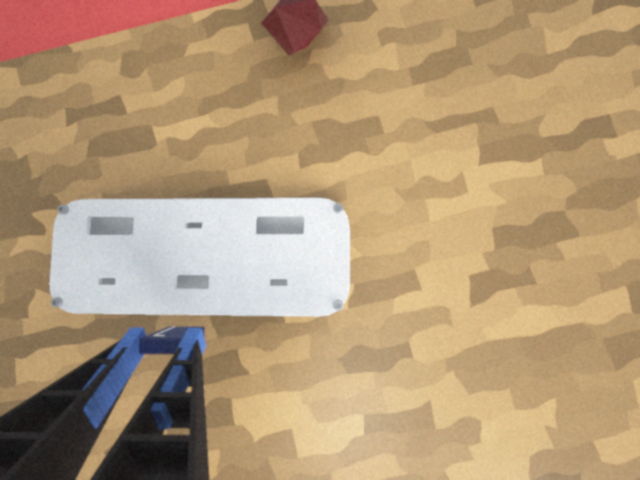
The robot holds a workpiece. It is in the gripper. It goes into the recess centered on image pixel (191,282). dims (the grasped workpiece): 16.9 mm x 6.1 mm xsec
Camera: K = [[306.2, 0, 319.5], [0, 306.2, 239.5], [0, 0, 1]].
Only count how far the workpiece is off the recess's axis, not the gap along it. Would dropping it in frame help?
No

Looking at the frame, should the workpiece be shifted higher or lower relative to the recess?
Higher

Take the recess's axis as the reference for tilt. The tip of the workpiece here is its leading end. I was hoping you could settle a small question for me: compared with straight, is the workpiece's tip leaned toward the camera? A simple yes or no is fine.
No

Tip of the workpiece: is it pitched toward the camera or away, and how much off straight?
Away, 4°
